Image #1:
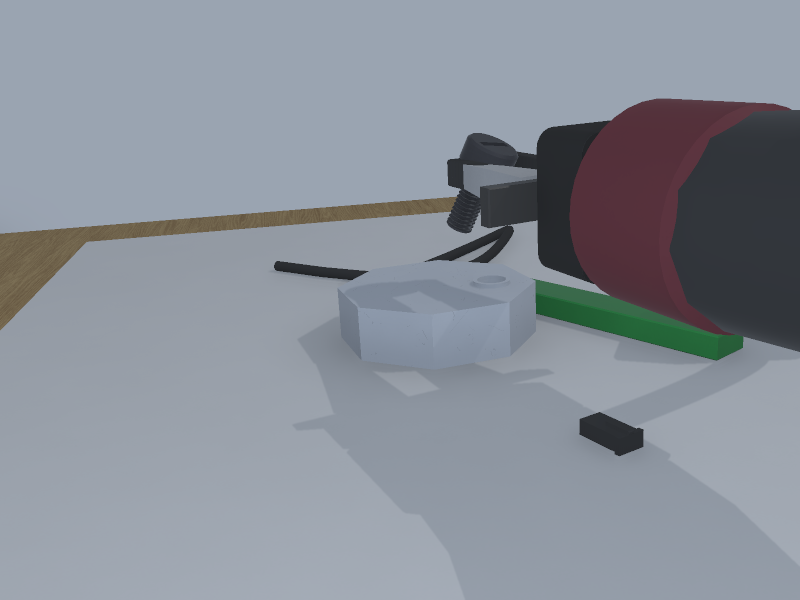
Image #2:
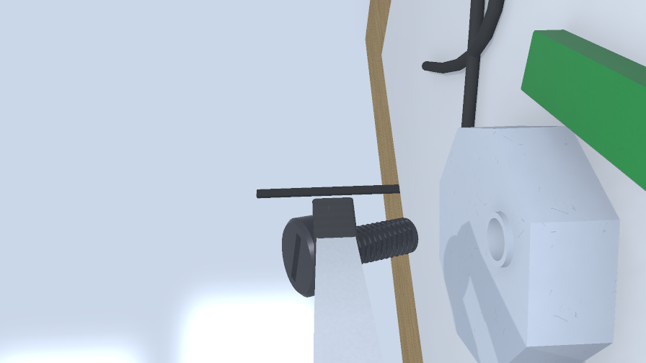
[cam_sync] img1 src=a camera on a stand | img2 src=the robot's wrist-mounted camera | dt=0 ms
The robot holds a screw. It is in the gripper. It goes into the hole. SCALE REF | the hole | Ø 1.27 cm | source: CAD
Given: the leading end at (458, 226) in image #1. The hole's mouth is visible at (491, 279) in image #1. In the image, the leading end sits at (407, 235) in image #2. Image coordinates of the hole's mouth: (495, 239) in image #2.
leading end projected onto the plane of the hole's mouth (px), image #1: (460, 277)
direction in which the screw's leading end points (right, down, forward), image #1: [-0.33, 0.82, 0.47]
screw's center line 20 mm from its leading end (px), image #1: (475, 186)
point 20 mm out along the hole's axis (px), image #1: (490, 234)
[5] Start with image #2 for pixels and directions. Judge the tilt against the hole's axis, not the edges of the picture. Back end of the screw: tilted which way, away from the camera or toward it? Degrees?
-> Toward the camera, 25°
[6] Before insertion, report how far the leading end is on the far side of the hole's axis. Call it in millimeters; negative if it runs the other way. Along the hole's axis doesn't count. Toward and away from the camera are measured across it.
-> 13.9
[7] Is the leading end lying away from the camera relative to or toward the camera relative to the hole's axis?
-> away
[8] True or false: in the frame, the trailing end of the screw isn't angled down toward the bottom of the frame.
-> False
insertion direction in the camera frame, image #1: [0.06, 0.96, 0.29]
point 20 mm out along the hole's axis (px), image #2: (428, 241)
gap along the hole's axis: 23.1 mm
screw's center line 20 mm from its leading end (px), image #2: (355, 245)
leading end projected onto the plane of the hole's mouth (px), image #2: (477, 232)
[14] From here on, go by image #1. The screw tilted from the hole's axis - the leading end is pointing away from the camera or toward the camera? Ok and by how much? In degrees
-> away, 12°
